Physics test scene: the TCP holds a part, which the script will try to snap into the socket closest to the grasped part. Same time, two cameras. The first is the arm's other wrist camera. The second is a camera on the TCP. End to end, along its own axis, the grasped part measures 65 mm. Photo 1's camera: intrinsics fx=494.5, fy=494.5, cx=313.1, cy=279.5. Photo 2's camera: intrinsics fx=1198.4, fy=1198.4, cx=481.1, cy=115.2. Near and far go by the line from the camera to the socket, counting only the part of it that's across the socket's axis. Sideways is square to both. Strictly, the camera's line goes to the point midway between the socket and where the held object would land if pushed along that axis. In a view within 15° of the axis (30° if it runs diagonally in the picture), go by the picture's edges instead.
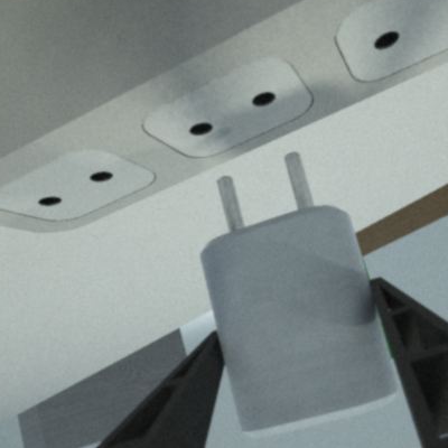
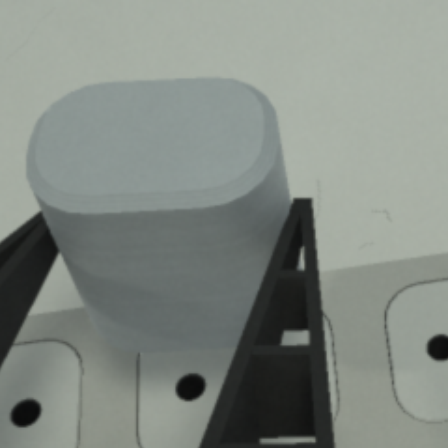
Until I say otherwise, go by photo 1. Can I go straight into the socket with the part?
Not yet. Swing the part's rear end 2.1° right, pivoting on its tip. Turn it 4.7° counterclockwise, as seen from its rear end. Move the part 2.5 mm left and 1.1 mm closer to the camera. Then slide it straight in.

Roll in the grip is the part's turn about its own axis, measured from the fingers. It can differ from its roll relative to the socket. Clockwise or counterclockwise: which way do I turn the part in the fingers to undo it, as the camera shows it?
clockwise
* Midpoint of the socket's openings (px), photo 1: (231, 114)
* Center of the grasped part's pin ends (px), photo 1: (257, 166)
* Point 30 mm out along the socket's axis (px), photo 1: (263, 219)
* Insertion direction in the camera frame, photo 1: [-0.29, -0.94, 0.17]
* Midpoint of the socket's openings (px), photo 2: (236, 379)
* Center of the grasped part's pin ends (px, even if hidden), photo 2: (212, 338)
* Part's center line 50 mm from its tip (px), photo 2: (168, 191)
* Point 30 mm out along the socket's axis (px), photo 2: (209, 308)
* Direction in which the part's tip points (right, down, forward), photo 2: [-0.03, 0.63, 0.77]
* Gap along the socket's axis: 15.5 mm
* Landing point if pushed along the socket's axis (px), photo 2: (226, 373)
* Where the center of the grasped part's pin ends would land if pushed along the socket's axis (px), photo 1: (241, 114)
